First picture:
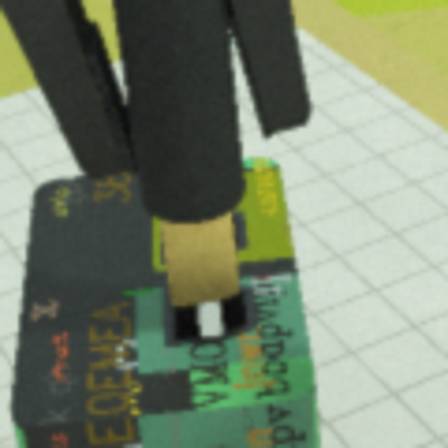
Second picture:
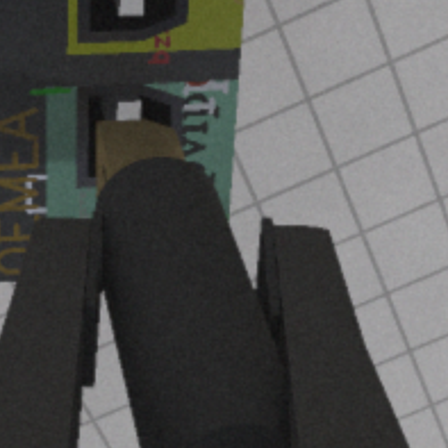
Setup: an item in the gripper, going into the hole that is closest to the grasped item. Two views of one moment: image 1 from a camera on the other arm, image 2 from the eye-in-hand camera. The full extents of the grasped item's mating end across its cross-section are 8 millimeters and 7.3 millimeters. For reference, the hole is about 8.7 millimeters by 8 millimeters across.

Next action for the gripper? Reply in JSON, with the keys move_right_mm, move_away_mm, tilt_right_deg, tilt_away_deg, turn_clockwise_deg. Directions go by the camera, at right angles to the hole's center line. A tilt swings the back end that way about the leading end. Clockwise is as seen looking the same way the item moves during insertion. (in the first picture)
{"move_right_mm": 0.1, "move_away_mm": 0.0, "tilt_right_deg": 0, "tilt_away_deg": 0, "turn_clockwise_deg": 0}
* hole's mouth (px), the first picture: x=209, y=311
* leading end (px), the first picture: x=204, y=282
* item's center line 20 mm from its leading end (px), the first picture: x=185, y=123
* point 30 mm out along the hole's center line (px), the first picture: x=179, y=71
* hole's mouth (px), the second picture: x=129, y=135
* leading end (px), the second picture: x=134, y=156
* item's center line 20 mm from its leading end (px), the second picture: x=170, y=272
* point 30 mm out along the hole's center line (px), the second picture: x=183, y=312
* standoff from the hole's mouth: 4.0 mm
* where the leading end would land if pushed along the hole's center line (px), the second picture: x=128, y=135
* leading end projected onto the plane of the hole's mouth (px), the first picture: x=208, y=312
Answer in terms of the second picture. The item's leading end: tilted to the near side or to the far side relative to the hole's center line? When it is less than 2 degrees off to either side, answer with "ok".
ok
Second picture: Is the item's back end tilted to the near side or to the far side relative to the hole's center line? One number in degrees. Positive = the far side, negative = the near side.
0
